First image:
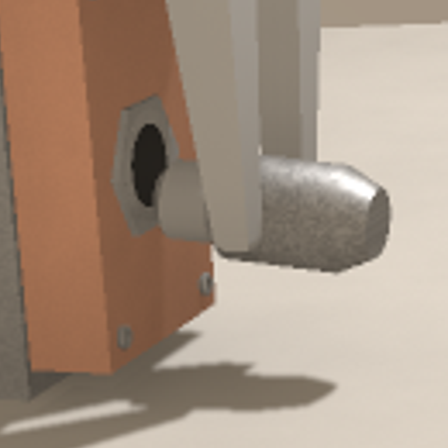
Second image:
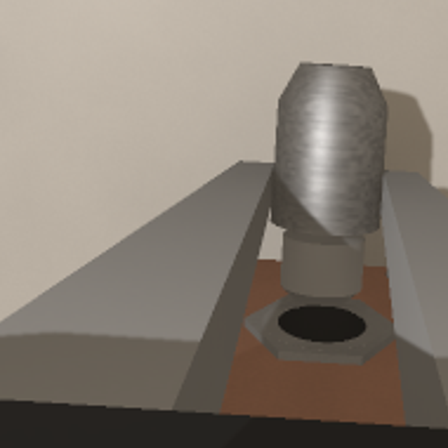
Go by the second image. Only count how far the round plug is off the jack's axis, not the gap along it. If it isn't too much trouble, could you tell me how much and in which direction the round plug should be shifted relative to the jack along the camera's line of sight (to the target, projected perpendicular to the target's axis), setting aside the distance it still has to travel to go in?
6.4 mm toward the camera
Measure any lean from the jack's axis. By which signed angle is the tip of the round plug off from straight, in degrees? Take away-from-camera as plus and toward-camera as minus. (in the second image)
-5.4°
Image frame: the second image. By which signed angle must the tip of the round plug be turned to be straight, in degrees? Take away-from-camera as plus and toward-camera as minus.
+5.4°
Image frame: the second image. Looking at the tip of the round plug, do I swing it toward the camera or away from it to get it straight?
Away
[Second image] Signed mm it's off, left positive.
0.7 mm
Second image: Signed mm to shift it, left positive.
-0.7 mm
